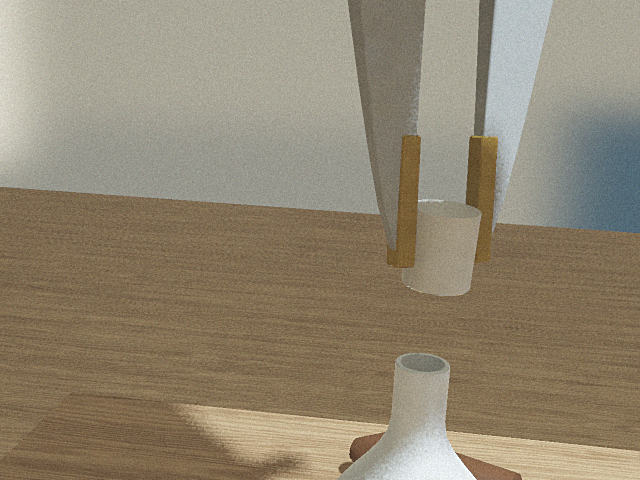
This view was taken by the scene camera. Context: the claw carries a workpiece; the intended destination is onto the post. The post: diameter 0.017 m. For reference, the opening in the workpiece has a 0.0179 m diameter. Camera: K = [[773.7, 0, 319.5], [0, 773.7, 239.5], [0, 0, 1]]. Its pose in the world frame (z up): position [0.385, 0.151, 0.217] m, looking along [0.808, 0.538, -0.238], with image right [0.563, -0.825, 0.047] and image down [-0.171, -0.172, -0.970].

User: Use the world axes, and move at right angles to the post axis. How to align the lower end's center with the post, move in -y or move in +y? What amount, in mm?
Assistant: +y, 1 mm
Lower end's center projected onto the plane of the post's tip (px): (428, 362)
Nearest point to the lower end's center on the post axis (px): (429, 283)
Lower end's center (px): (435, 283)
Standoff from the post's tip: 26 mm
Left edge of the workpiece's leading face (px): (401, 279)
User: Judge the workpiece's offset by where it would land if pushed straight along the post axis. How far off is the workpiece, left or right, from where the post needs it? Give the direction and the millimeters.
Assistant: 2 mm right
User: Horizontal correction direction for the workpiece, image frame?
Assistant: left
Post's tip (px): (422, 362)
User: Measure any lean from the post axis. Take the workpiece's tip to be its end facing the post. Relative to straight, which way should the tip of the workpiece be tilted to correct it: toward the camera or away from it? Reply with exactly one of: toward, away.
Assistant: toward
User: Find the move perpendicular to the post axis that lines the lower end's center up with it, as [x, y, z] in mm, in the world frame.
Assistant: [-1.0, 1.5, 0.0]
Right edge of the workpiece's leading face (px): (469, 288)
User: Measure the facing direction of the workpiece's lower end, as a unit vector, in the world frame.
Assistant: [0.02, 0.07, -1.00]
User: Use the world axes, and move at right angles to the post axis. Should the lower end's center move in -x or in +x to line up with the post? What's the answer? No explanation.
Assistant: -x
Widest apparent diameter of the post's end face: 55 px
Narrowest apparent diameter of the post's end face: 21 px
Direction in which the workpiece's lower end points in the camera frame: [-0.09, 0.95, 0.29]
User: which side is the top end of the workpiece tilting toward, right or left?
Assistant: right
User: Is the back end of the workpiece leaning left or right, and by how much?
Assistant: Right, 3°
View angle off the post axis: 68 deg
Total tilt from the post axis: 4 deg
